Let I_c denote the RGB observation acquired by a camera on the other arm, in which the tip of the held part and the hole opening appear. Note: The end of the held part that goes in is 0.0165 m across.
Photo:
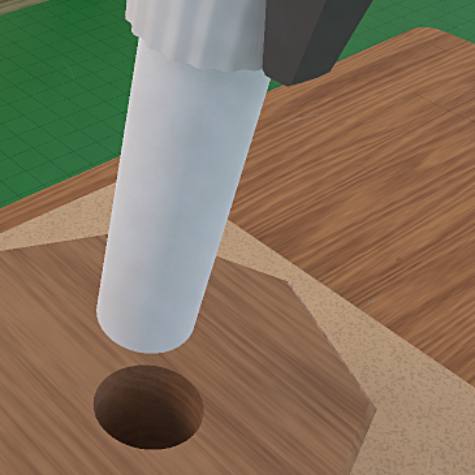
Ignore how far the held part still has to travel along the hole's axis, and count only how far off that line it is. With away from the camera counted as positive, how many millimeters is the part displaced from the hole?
4.5 mm
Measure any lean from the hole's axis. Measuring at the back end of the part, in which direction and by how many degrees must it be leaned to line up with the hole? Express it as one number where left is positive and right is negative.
+4.5°
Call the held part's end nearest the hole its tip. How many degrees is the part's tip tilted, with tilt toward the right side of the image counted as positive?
-4.5°
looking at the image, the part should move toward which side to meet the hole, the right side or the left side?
the right side
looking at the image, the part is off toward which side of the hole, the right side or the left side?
the left side
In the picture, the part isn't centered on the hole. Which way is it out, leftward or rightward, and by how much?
Leftward, 2.3 mm
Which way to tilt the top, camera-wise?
Away from the camera.
